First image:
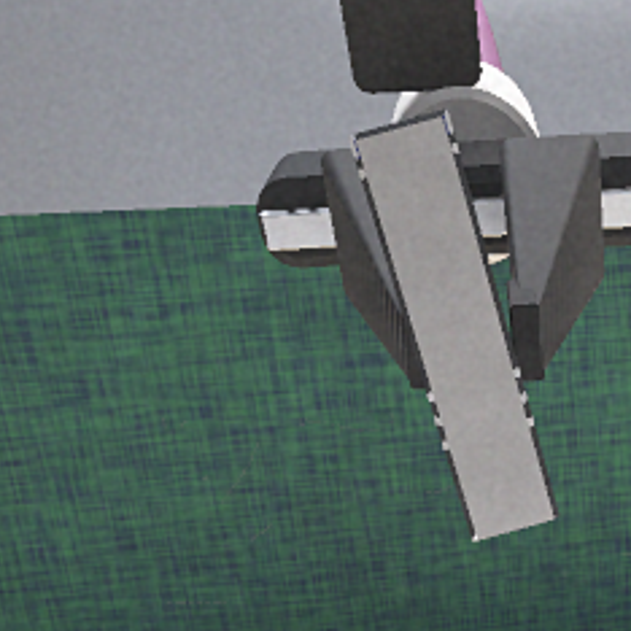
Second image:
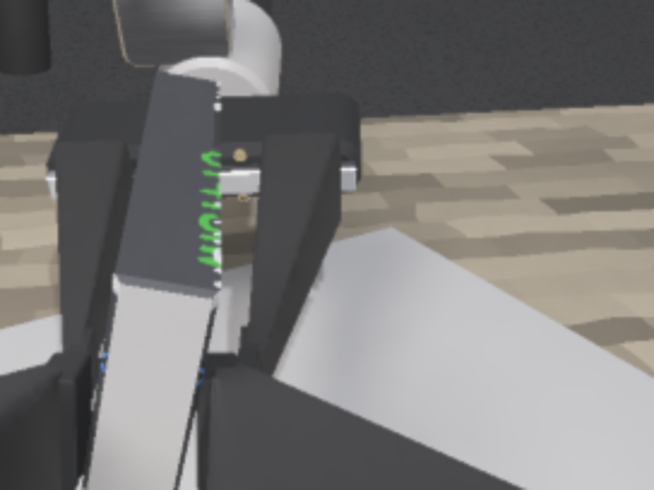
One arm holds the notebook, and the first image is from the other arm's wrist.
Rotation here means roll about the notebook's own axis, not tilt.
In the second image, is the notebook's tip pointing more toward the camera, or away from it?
Away

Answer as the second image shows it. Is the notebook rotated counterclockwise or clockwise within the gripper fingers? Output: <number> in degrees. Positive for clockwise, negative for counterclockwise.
11

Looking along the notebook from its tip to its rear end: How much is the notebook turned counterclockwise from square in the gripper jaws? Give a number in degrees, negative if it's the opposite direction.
11

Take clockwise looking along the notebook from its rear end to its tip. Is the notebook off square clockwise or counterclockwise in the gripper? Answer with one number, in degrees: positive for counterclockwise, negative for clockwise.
-11

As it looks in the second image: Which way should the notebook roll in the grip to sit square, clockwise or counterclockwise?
Counterclockwise
